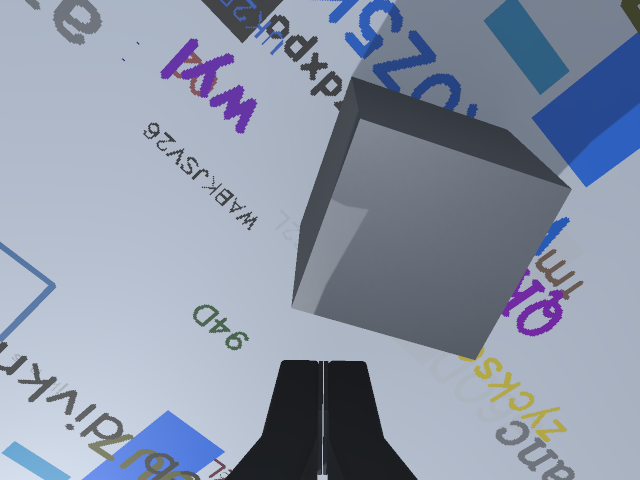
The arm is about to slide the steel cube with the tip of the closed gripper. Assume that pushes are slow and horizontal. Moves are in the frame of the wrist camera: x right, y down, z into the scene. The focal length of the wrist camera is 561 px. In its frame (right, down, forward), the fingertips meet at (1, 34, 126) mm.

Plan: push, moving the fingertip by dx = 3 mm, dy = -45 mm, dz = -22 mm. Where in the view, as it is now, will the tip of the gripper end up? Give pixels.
(338, 183)

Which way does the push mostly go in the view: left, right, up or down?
up

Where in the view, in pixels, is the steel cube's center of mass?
(409, 210)

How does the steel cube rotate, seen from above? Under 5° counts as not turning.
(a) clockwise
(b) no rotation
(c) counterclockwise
a

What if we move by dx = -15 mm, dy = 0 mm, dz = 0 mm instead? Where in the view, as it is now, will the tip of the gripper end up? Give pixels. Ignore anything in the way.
(257, 391)

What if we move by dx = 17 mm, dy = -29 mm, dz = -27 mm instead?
(419, 271)
